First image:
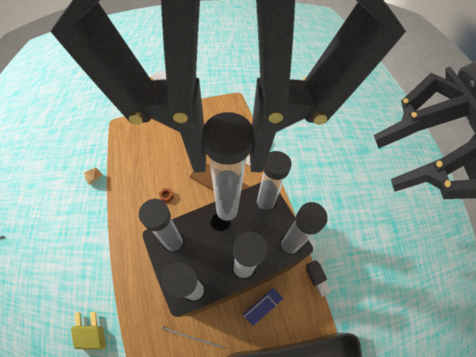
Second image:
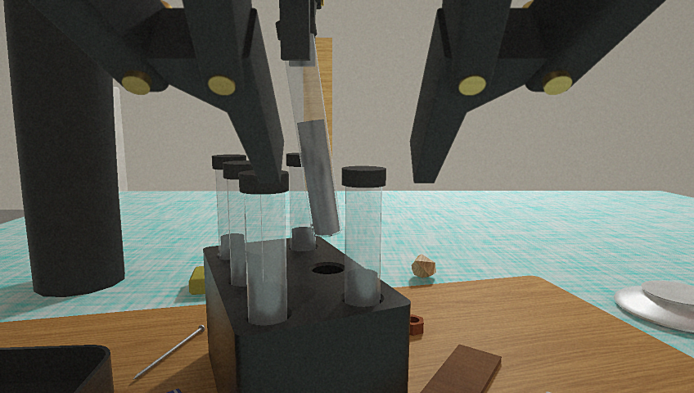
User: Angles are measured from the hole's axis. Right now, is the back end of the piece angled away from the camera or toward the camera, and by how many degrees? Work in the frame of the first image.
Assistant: Toward the camera, 8 degrees
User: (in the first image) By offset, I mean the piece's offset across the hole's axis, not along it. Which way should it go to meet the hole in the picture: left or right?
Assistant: Left
